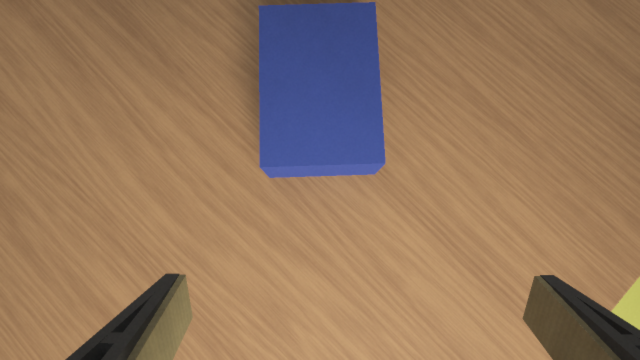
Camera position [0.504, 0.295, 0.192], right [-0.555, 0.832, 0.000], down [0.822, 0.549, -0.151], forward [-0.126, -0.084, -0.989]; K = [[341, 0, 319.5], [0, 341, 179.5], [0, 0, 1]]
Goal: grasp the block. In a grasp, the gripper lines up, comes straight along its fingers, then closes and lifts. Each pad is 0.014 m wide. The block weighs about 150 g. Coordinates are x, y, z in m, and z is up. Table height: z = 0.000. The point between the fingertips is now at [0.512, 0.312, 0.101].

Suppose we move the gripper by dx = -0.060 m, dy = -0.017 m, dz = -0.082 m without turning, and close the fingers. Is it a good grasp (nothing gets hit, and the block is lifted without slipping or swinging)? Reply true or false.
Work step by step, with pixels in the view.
Open fingertips: [291, 148] and [458, 149]
Their height above the table: 0.018 m
Way in: a finger hits the block at [277, 166].
Answer: false
